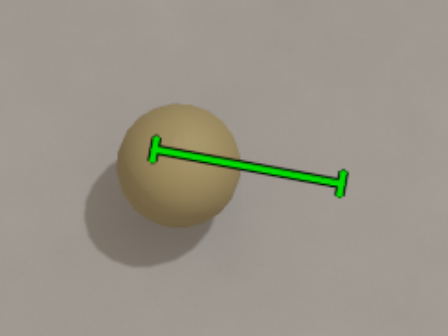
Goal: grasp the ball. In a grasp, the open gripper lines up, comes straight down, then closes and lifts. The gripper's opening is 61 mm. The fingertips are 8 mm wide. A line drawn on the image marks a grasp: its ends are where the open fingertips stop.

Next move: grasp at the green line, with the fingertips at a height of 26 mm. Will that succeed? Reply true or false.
false
